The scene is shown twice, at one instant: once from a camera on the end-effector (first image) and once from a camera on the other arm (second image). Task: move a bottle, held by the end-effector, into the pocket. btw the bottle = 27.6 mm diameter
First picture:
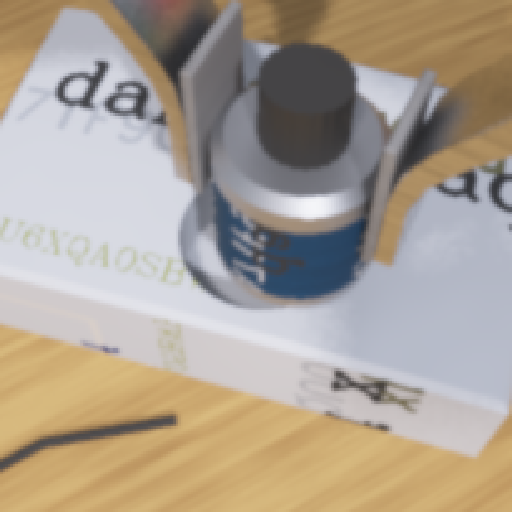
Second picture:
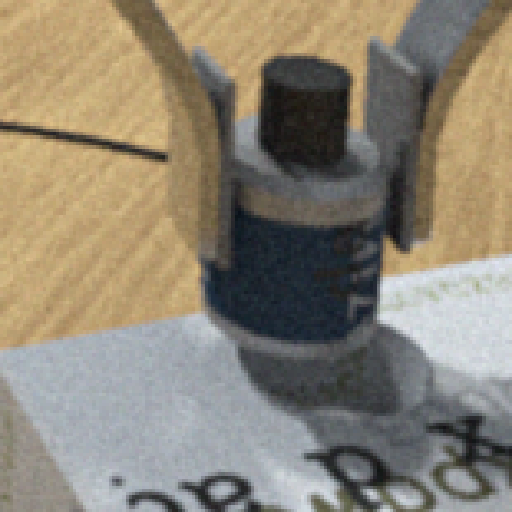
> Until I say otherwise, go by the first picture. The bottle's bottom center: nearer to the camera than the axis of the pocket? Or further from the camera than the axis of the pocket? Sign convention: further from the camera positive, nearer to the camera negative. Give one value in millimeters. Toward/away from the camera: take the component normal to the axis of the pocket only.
-5
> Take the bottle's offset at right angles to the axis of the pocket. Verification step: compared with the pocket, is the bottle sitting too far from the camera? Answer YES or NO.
NO
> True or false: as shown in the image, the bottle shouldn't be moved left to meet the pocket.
False
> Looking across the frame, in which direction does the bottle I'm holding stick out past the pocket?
To the right.
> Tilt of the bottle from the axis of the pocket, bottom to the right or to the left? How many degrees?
0.3° left
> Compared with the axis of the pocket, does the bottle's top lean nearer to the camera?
no
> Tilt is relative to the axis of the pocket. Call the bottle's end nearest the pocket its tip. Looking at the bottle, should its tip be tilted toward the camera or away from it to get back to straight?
away
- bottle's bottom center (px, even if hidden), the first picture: (294, 243)
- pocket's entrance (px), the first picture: (261, 235)
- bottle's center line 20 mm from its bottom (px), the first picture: (300, 173)
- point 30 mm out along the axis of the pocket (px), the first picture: (263, 135)
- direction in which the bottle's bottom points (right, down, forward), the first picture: [0.03, 0.39, 0.92]
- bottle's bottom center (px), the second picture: (286, 318)
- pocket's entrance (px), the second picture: (334, 359)
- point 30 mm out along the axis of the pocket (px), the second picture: (345, 182)
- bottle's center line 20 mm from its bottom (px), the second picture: (296, 202)
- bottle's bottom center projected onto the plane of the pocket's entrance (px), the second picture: (284, 354)
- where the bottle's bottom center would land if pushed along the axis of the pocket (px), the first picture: (293, 261)
